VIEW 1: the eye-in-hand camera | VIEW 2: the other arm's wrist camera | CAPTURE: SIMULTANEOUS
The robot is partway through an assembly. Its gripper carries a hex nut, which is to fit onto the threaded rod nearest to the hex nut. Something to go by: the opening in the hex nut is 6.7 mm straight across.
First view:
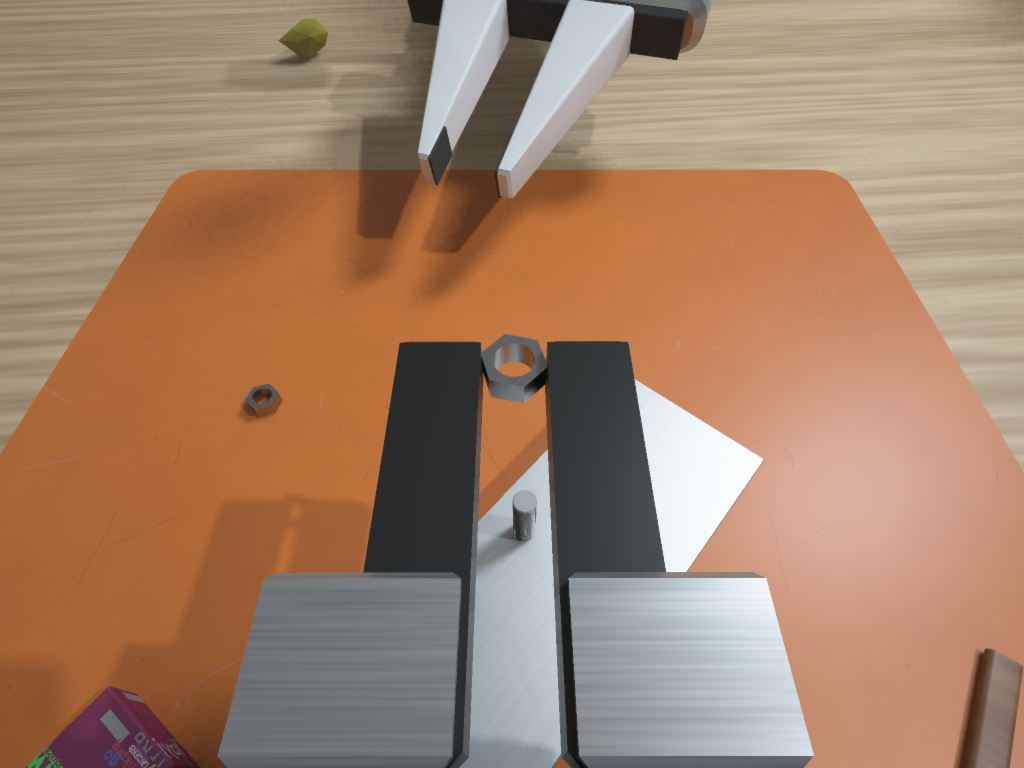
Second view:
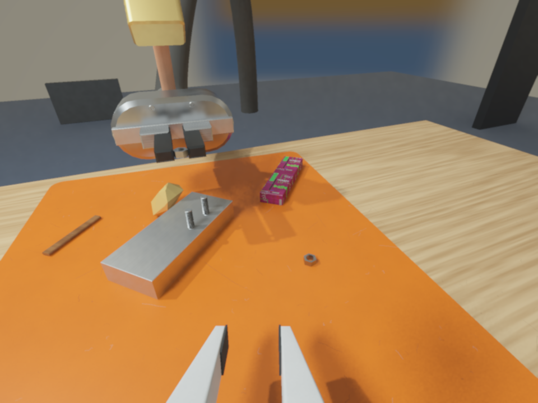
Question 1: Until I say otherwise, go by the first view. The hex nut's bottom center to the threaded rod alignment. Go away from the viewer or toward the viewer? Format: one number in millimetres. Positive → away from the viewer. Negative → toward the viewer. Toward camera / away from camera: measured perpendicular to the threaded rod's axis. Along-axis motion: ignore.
0.1

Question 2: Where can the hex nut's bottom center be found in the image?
(514, 377)

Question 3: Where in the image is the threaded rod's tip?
(525, 501)

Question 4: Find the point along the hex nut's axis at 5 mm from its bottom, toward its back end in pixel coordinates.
(514, 359)

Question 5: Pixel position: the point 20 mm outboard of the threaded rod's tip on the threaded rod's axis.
(526, 459)

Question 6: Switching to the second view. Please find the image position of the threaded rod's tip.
(188, 210)

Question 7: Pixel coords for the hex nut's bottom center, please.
(181, 156)

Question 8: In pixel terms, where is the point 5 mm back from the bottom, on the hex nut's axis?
(180, 149)

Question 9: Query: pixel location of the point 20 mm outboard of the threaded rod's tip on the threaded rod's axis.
(184, 189)

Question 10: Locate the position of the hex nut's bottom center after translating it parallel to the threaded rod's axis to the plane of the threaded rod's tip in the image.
(191, 209)

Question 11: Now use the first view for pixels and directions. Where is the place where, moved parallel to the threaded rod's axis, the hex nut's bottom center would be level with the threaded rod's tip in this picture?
(514, 501)

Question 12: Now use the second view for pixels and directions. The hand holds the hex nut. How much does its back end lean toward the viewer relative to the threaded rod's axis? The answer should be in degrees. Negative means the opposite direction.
-2.5
